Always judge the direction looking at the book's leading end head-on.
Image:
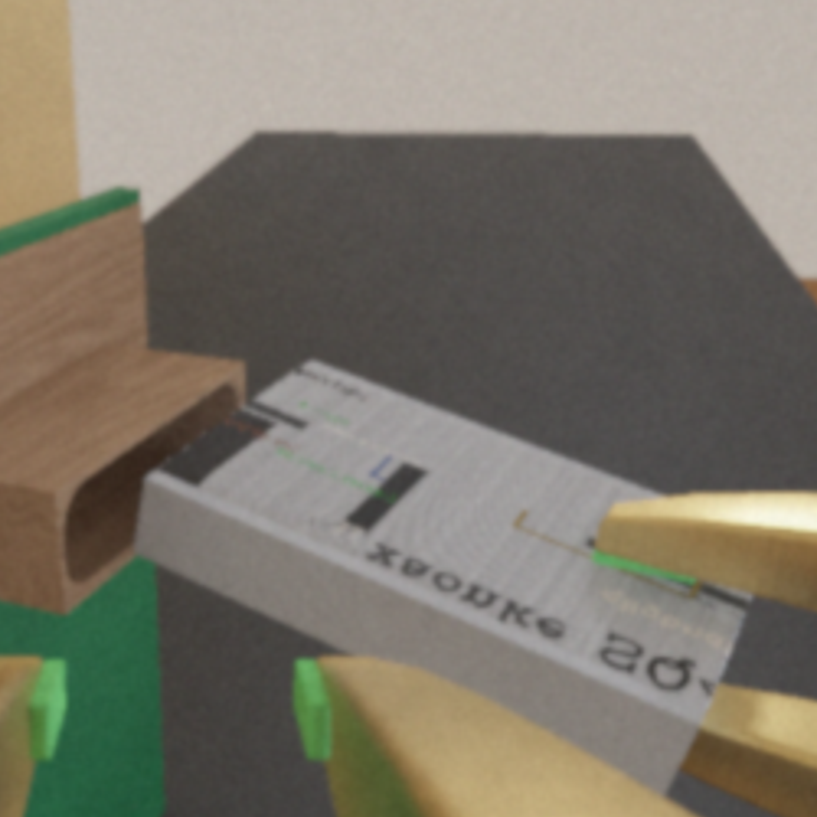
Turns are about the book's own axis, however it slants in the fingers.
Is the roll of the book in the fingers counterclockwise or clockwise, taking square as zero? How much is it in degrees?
clockwise, 2 degrees
